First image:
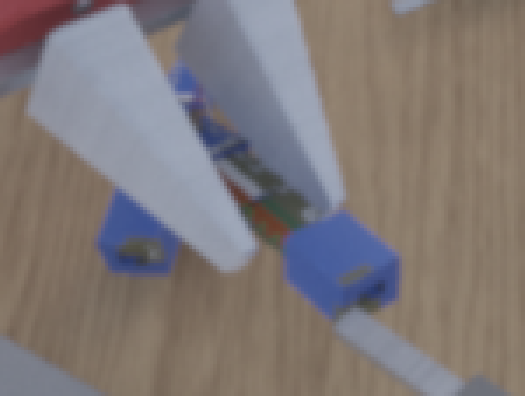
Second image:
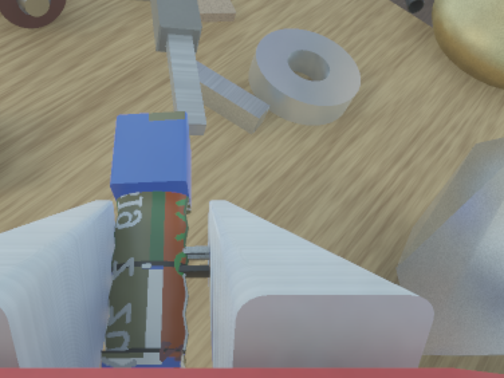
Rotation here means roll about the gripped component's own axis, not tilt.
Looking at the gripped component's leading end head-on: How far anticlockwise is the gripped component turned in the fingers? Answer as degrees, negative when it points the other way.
-5
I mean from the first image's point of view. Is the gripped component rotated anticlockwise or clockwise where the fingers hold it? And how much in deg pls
5° clockwise
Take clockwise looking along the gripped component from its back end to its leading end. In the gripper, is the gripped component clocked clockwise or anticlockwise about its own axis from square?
Anticlockwise
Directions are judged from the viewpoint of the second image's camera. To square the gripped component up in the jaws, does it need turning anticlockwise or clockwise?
Clockwise
